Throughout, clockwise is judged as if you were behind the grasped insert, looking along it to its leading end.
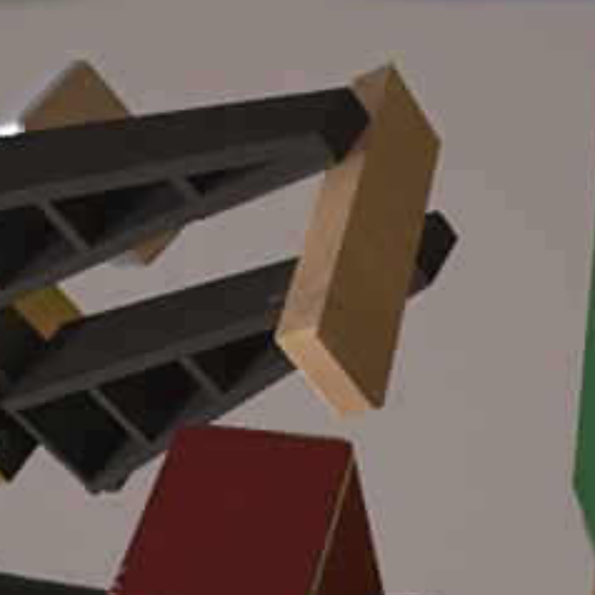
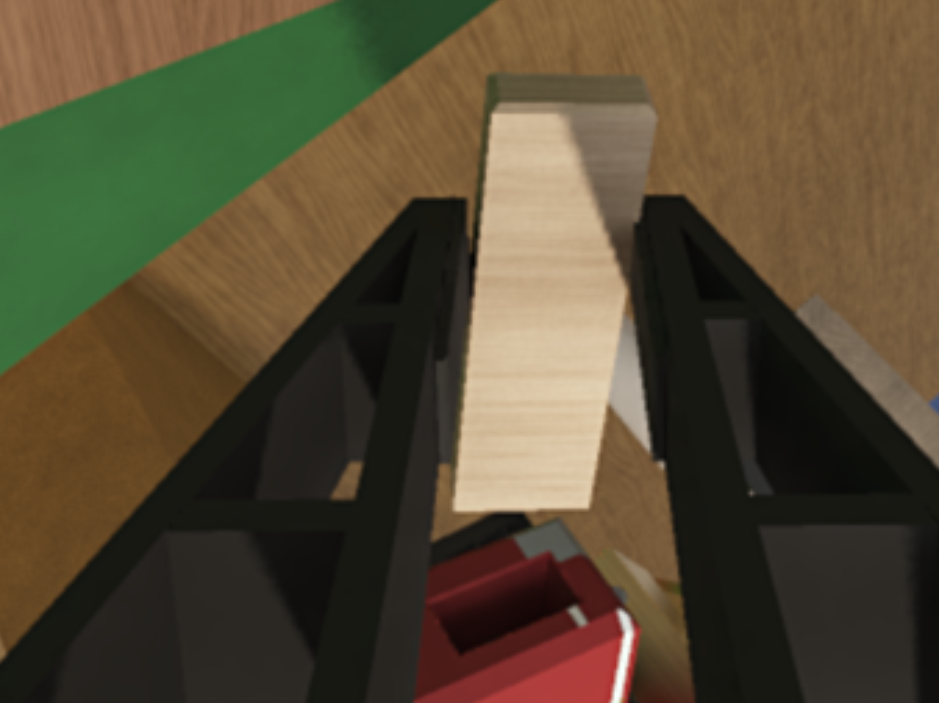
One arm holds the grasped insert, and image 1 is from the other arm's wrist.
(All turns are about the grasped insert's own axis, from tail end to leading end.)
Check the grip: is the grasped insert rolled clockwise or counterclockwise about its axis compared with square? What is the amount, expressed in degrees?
6° counterclockwise

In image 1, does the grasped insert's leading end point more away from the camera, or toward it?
toward

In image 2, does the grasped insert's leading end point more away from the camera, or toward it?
away

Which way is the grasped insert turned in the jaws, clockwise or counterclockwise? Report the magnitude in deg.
6° counterclockwise
